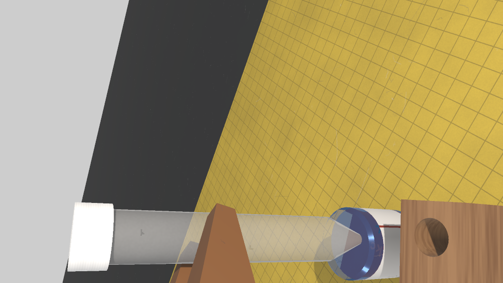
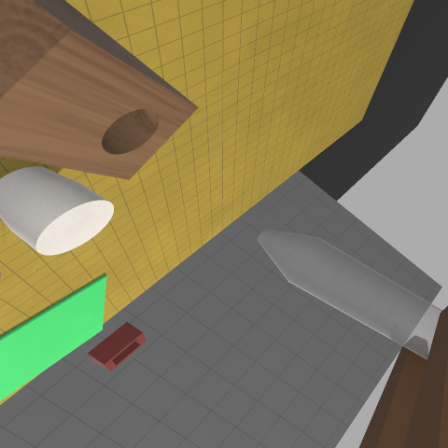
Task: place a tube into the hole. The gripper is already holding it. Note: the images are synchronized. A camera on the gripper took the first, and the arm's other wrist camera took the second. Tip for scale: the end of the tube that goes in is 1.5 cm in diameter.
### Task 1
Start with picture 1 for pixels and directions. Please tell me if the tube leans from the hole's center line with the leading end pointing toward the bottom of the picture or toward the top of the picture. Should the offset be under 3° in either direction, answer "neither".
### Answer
neither
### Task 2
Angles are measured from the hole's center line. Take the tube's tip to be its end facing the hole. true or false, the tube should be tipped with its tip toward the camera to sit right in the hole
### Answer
false
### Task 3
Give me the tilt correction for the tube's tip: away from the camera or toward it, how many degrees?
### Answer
Away from the camera, 8°
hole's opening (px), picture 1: (430, 237)
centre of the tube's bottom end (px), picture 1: (358, 239)
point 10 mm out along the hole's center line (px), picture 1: (415, 237)
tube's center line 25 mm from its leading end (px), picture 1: (298, 238)
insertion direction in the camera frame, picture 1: [0.85, 0.13, 0.52]
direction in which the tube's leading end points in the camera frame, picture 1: [0.91, 0.10, 0.40]
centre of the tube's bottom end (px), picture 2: (261, 234)
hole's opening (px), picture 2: (131, 132)
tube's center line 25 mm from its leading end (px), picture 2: (339, 279)
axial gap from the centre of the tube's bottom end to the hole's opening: 42.6 mm
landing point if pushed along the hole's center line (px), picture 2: (128, 132)
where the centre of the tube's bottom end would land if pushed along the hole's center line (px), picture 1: (432, 239)
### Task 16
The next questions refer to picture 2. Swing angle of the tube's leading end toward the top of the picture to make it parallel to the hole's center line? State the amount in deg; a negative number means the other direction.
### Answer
8
